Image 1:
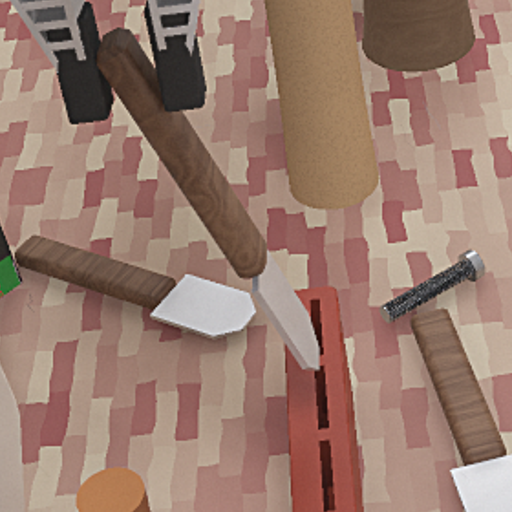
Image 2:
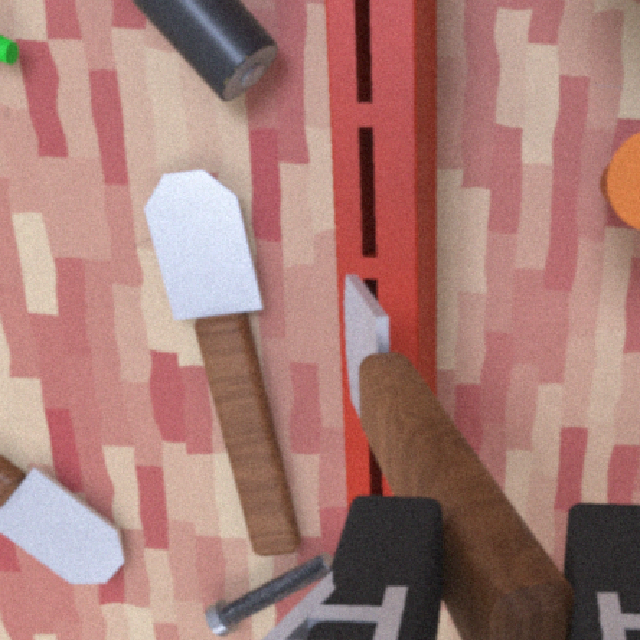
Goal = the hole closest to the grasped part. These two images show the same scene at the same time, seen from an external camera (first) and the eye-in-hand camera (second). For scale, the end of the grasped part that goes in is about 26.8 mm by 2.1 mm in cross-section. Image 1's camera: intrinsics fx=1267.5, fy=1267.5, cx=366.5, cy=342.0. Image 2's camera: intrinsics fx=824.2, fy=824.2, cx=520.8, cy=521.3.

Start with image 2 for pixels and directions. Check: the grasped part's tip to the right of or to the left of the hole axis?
left
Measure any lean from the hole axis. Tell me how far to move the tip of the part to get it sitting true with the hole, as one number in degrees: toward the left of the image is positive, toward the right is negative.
-19°
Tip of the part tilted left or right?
Left
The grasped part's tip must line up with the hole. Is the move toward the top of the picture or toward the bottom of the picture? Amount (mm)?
down, 6 mm
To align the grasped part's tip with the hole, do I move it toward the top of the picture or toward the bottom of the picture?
down
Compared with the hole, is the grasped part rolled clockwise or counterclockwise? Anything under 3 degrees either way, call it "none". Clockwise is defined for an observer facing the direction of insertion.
none
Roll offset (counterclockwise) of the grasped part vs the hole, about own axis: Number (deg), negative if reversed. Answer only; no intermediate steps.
0
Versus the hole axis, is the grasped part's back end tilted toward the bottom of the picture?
yes
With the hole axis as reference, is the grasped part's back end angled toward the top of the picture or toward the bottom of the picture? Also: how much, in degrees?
down, 8 degrees
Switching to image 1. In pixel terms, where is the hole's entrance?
[321, 396]
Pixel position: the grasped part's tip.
[317, 359]
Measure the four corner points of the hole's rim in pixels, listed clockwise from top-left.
[314, 366], [324, 365], [329, 428], [318, 429]
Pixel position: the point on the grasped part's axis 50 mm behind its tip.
[238, 237]
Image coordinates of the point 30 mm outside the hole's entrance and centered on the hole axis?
[309, 331]
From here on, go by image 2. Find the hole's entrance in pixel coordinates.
[371, 337]
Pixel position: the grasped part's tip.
[347, 328]
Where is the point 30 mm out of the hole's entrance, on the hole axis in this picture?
[349, 361]
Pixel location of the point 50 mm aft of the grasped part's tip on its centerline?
[396, 413]
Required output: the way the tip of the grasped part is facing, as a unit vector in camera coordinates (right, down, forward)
[-0.34, -0.48, 0.81]
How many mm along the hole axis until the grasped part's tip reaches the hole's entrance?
23 mm
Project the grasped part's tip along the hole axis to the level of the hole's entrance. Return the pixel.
[365, 313]
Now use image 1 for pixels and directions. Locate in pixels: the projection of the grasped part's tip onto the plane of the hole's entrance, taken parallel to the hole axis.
[326, 409]
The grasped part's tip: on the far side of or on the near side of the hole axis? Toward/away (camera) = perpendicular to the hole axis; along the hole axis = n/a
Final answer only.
near side
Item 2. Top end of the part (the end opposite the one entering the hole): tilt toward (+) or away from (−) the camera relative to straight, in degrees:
-9°
